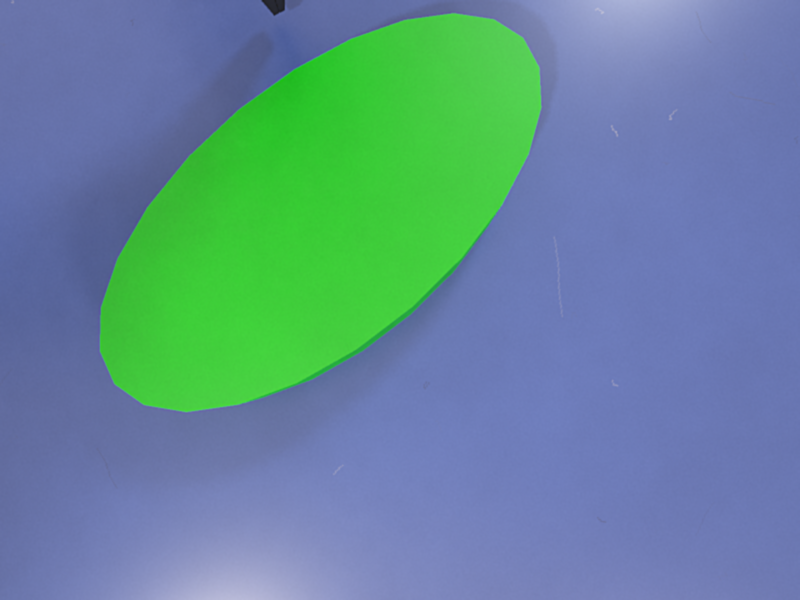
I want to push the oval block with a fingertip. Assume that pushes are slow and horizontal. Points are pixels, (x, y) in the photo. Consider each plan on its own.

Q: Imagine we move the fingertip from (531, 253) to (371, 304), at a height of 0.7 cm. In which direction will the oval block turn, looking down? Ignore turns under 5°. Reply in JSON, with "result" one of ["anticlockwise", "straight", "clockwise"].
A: {"result": "clockwise"}

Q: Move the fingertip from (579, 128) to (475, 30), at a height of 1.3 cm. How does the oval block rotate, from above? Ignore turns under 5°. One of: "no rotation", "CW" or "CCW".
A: CCW

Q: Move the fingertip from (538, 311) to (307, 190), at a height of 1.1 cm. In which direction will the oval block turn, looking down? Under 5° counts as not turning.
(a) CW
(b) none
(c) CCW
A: c
